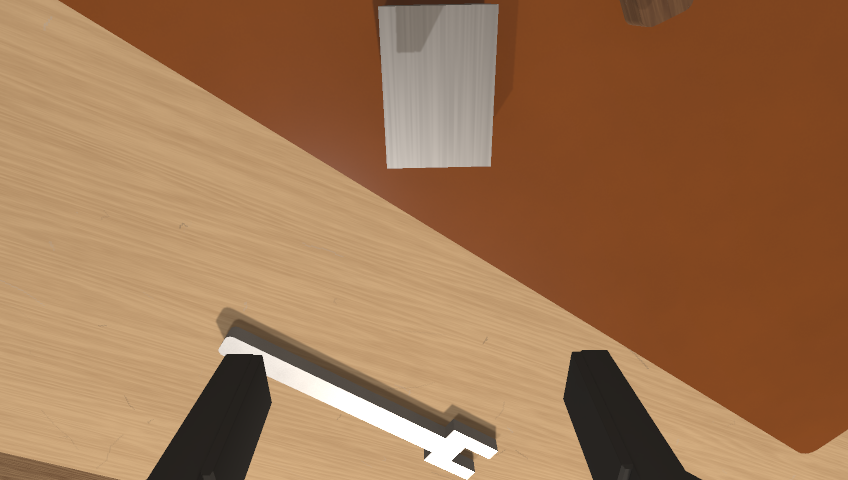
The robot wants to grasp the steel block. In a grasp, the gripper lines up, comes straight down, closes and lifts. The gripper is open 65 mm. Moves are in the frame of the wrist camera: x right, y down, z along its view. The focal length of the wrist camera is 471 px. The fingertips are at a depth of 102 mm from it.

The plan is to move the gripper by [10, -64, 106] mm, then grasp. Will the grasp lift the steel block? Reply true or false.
false

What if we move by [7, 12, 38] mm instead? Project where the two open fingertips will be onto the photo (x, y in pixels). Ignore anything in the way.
[333, 379] and [550, 377]

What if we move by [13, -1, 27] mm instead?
[347, 343] and [582, 341]

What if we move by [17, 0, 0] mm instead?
[347, 378] and [645, 375]
